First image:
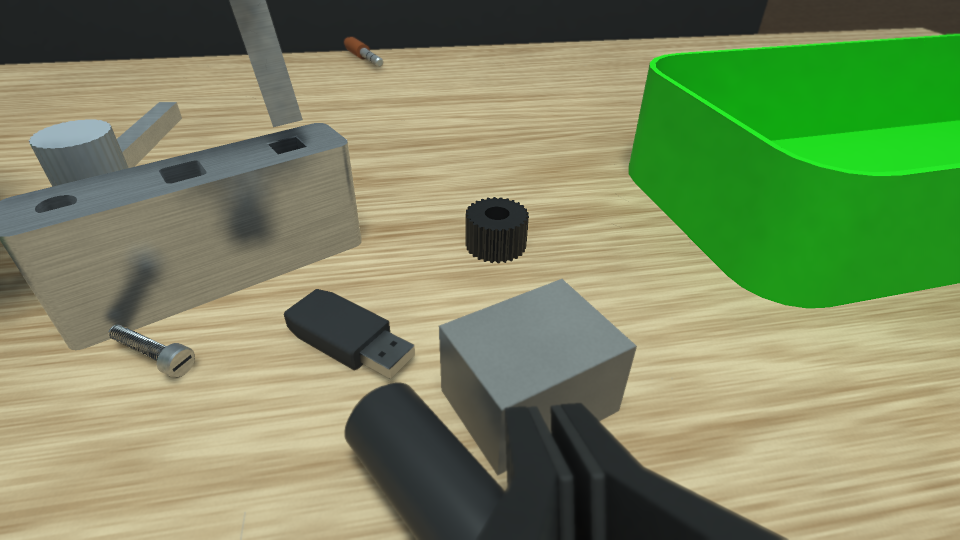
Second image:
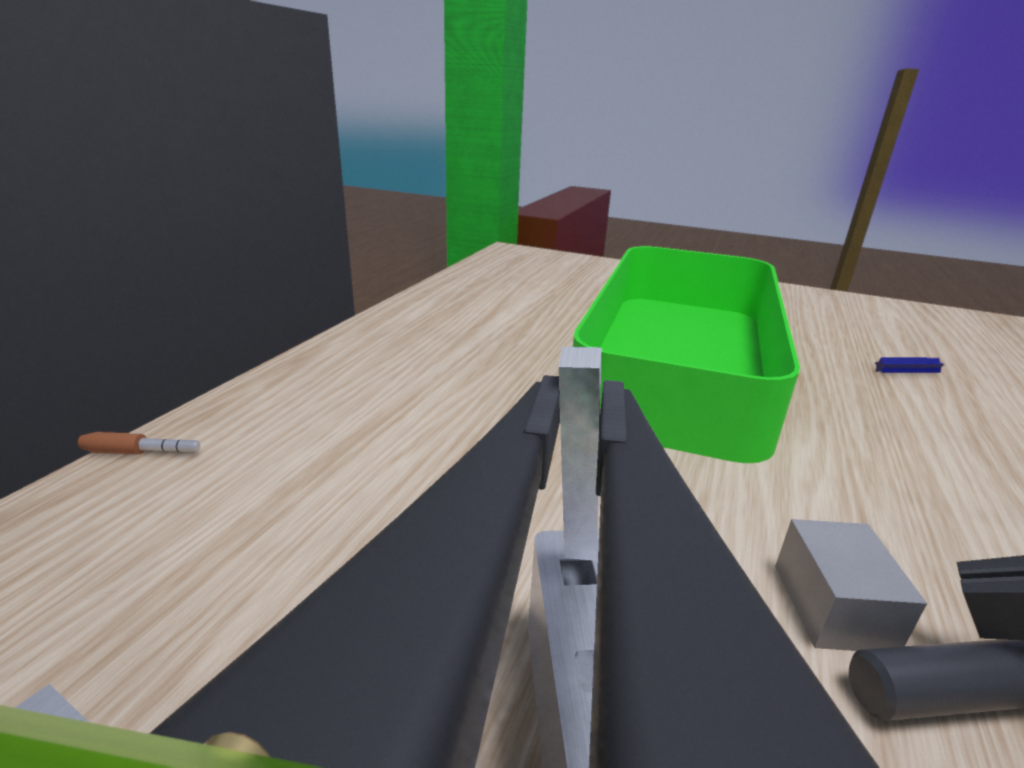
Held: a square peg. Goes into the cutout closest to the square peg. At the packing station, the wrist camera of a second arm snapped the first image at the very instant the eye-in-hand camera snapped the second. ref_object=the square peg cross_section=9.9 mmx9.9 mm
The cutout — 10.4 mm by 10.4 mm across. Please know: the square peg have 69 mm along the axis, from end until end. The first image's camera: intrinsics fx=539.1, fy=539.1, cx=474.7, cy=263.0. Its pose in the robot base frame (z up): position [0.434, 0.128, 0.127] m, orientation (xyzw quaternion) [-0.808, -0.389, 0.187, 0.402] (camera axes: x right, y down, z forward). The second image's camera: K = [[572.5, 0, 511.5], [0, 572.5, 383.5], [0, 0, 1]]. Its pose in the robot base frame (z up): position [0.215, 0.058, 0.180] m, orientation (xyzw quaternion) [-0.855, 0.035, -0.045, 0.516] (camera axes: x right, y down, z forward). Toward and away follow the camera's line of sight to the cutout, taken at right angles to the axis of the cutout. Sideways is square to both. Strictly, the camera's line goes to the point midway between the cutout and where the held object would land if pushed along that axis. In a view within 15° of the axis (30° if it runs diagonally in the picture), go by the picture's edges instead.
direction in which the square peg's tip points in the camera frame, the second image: [0.07, 0.84, 0.54]
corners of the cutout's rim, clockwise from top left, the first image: (267, 143), (295, 136), (307, 146), (278, 154)
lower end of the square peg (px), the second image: (581, 546)
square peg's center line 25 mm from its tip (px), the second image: (581, 487)
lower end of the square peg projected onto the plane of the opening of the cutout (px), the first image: (291, 144)
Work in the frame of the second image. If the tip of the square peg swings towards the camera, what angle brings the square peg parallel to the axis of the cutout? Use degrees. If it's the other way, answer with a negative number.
6
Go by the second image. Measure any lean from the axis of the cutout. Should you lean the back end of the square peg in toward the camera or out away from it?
away
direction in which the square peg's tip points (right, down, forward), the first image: [0.12, 0.82, 0.57]
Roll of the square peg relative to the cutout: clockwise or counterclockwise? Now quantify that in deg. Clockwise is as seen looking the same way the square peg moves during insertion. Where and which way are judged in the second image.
14 degrees clockwise
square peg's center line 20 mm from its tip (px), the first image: (266, 59)
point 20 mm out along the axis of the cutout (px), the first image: (275, 88)
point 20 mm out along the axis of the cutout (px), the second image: (584, 523)
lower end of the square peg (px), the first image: (286, 119)
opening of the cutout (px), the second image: (578, 571)
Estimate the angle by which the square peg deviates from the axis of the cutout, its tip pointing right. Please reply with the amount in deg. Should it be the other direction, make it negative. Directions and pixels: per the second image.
5
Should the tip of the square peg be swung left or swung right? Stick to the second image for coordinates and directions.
It should be swung left.
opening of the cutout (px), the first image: (287, 144)
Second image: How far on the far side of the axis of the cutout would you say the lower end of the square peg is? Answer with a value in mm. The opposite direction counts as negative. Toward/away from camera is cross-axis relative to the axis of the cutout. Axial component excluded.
2
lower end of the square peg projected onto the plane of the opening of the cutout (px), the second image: (578, 568)
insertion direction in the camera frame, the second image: [-0.04, 0.89, 0.46]
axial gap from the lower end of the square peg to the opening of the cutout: 9 mm
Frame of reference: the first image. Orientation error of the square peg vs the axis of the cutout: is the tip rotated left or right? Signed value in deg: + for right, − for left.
6
